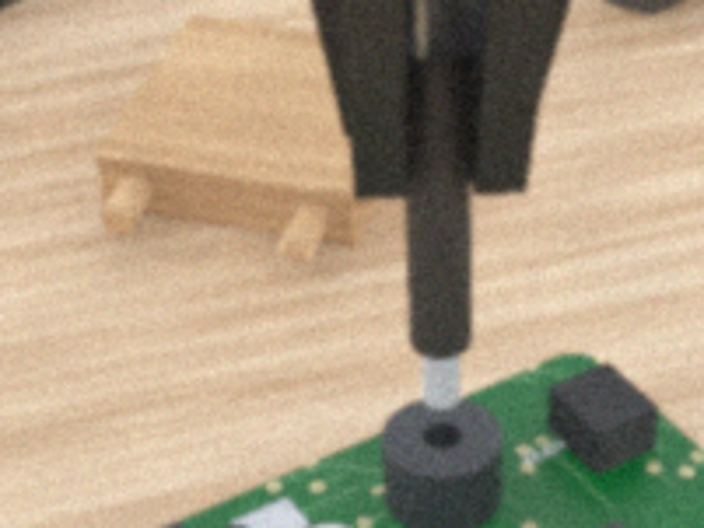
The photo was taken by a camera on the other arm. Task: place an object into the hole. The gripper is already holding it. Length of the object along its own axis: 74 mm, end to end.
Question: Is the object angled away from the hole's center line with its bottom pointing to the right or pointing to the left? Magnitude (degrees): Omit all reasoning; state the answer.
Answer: 0.0°
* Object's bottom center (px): [441, 396]
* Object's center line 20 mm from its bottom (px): [438, 237]
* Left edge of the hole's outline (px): [422, 436]
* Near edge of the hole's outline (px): [442, 449]
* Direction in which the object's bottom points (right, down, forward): [-0.02, 0.71, 0.70]
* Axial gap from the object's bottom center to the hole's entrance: 4.5 mm
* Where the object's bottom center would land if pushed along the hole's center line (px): [442, 429]
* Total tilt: 0.0°
